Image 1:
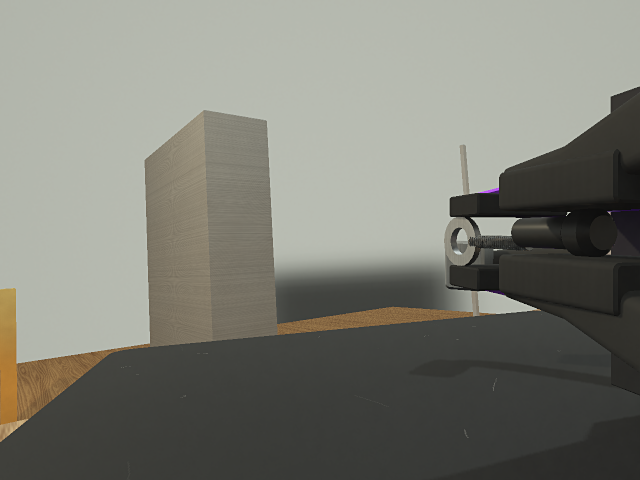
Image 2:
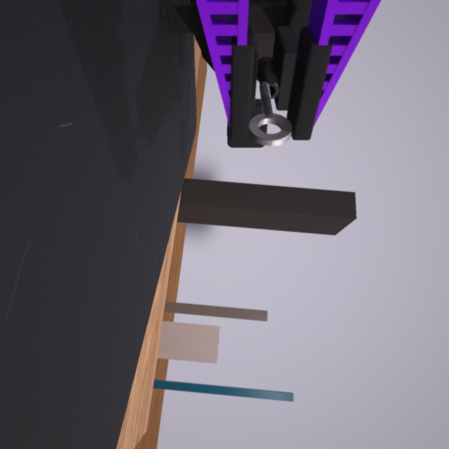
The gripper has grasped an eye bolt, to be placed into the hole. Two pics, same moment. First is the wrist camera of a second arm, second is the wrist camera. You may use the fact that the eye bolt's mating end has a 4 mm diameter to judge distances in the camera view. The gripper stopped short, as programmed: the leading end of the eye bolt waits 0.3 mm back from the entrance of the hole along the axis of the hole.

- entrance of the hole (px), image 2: (270, 91)

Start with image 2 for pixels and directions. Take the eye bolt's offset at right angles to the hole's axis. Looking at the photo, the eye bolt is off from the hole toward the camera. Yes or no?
Yes
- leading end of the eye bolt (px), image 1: (529, 243)

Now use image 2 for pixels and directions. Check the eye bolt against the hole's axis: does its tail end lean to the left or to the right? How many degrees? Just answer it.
1 degree left

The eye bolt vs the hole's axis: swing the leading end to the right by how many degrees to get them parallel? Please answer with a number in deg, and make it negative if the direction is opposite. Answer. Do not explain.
-1
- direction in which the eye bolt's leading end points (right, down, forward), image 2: [-0.01, -0.82, 0.57]
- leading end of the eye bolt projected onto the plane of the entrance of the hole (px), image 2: (263, 85)
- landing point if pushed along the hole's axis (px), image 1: (530, 243)
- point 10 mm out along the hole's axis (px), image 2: (272, 103)
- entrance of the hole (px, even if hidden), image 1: (522, 232)
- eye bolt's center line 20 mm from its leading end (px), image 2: (268, 115)
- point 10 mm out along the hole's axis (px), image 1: (497, 232)
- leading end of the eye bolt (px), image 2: (263, 86)
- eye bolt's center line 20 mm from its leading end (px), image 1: (478, 241)
